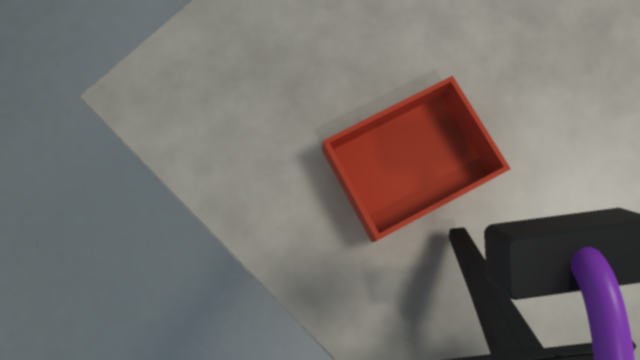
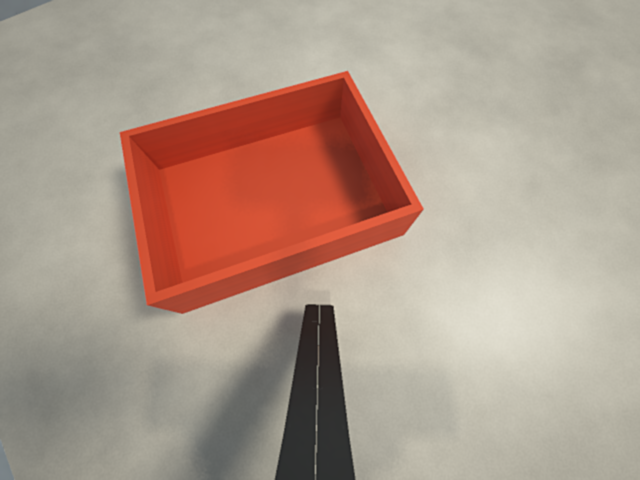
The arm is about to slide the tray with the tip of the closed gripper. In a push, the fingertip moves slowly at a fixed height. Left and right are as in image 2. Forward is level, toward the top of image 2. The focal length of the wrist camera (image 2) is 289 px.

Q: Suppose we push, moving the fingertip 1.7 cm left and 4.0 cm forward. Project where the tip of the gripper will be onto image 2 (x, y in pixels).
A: (286, 227)

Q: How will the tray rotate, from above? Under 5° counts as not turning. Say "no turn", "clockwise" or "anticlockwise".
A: no turn
